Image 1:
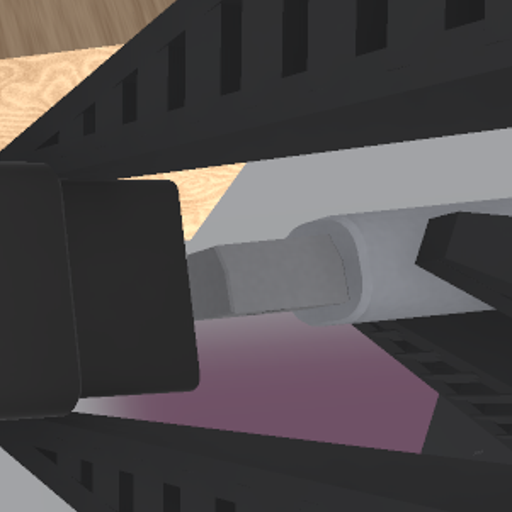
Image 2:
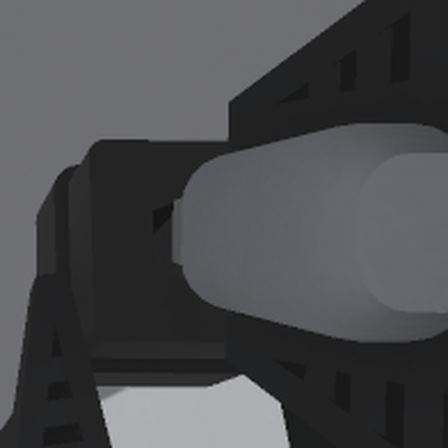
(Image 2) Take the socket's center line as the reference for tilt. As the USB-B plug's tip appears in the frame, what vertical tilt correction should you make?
Tip tilted down

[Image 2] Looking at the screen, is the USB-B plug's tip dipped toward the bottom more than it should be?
No

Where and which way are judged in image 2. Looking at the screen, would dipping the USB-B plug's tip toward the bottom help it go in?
Yes

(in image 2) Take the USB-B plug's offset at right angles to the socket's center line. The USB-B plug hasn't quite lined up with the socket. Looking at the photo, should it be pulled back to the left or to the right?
It should be pulled back to the right.

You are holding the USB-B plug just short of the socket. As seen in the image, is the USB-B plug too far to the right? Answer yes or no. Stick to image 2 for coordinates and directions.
No

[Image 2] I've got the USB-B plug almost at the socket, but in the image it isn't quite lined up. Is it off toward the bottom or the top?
bottom

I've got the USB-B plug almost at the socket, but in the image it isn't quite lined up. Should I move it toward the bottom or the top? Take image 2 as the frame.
top

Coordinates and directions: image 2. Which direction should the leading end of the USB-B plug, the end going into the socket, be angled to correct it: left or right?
left

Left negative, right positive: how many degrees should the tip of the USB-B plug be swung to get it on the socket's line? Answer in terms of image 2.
-2°

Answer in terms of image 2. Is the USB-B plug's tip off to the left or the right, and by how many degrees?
The right, 2°
